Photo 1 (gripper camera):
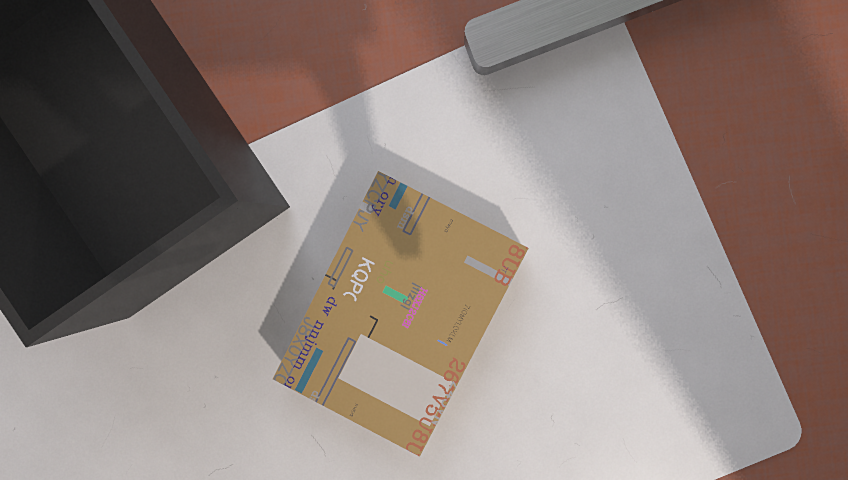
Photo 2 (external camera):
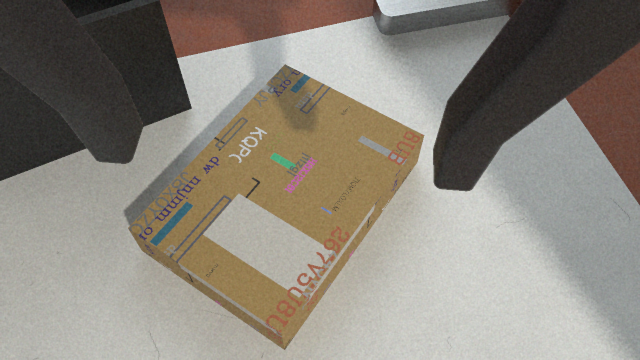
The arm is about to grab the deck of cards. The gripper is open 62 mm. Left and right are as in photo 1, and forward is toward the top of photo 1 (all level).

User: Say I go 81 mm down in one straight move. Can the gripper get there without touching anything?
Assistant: No.
